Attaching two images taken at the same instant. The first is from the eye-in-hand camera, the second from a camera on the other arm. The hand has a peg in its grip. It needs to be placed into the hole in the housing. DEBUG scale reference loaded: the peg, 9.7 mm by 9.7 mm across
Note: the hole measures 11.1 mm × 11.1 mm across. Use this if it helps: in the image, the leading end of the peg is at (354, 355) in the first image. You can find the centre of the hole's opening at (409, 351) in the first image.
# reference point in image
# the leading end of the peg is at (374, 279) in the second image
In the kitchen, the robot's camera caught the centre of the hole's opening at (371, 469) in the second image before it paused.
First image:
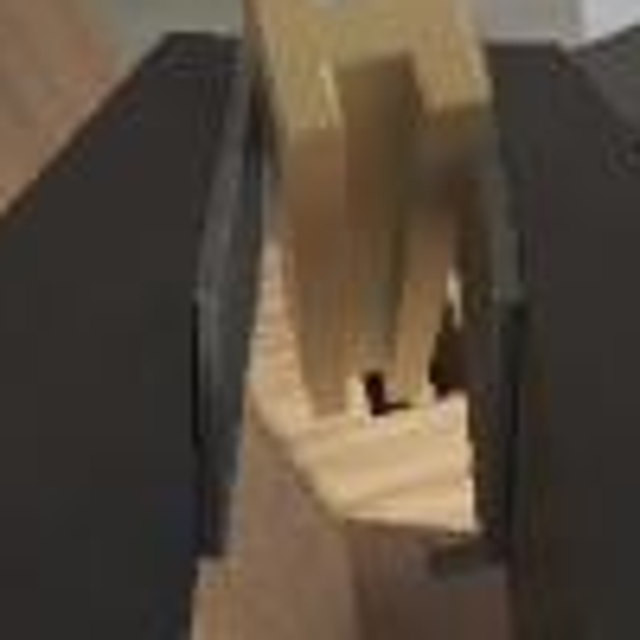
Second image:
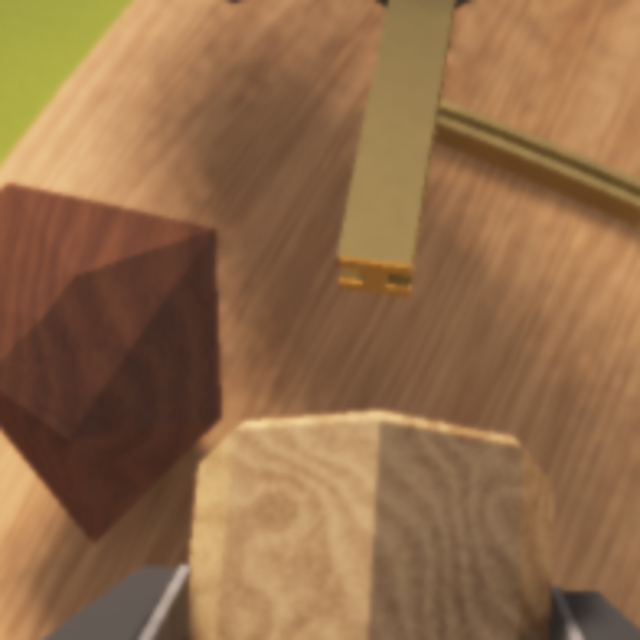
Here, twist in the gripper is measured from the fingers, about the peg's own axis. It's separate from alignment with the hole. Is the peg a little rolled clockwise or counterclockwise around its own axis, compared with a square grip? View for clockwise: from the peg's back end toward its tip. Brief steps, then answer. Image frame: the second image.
Across its tip, its midline runs from (341, 274) to (407, 283)
Square in the fingers, that would run from (343, 278) to (405, 279)
So it's rolled about 15° counterclockwise
Answer: counterclockwise

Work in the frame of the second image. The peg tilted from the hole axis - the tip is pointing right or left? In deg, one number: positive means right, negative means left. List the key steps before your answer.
Tip at (374, 279)
30 mm back along its center line: (405, 101)
If it were straight, that would be at (386, 100)
The difference has a component of 18.8 px right
At about 6.8 px/mm, that's 18.8 / 6.8 = 2.8 mm
Its back end leans asin(2.8 / 30) = 5° that way, so its tip points left
Answer: -5

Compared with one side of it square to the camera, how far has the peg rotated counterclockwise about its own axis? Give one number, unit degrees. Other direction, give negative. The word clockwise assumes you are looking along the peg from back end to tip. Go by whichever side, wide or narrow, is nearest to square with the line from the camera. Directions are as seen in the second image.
-5

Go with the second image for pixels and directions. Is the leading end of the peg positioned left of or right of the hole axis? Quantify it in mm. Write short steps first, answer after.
Tip at (374, 279), hole at (371, 469)
Gap along the axis ≈ 28.3 mm
Pushed straight in, it lands at (360, 483)
Its miss has a component of 9.7 px left
Scale that way ≈ 8.23 px/mm
Offset = 9.7 / 8.23 = 1.2 mm
Answer: left, 1.2 mm

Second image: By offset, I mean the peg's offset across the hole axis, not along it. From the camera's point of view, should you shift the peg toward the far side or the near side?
The near side

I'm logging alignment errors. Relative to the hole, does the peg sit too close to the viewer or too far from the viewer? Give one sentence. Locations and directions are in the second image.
It sits too far from the viewer.
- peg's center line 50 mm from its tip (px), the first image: (357, 211)
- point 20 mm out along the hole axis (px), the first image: (420, 331)
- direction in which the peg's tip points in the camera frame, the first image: [-0.05, 0.42, 0.91]
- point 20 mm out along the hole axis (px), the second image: (380, 314)
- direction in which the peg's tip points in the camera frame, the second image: [-0.14, 0.96, -0.23]
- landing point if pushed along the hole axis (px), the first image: (348, 380)

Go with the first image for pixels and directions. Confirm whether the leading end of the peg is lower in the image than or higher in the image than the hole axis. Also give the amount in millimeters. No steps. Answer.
lower, 3.1 mm
